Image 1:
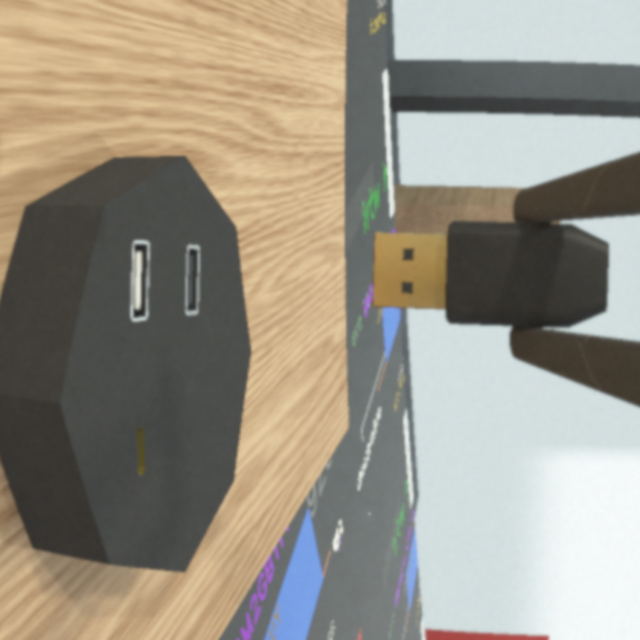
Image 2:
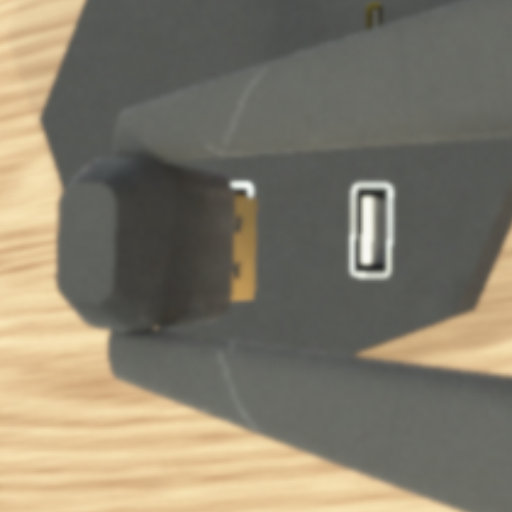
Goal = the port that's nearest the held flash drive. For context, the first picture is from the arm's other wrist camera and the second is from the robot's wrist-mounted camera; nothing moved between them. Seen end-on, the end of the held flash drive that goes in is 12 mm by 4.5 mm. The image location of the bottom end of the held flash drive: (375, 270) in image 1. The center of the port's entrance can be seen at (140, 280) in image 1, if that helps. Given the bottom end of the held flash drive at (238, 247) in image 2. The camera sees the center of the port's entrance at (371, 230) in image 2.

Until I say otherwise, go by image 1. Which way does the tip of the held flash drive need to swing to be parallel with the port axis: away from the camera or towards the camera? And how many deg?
0°

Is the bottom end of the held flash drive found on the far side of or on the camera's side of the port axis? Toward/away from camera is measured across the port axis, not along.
far side

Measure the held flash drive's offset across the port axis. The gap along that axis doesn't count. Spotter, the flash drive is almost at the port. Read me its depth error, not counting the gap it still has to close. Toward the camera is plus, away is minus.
-4.7 mm

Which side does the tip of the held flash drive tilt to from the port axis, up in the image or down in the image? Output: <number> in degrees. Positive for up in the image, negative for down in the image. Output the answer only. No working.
0

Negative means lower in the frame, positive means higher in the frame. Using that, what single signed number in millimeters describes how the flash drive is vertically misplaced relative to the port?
+3.2 mm

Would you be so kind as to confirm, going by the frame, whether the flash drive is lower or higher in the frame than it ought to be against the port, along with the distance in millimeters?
Higher, 3.2 mm

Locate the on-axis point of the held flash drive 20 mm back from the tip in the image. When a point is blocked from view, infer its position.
(498, 273)

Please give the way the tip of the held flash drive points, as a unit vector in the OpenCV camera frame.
[-1.00, -0.03, 0.07]

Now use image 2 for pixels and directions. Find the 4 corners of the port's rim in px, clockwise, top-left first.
(355, 186), (389, 186), (387, 274), (353, 273)

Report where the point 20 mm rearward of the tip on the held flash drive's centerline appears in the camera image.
(166, 245)

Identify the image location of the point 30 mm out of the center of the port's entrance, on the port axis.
(305, 224)

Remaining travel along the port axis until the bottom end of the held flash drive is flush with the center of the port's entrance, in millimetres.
40.4 mm

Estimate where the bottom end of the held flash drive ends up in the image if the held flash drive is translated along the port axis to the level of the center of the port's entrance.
(340, 250)

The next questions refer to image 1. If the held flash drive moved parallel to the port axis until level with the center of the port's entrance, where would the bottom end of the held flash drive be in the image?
(152, 262)
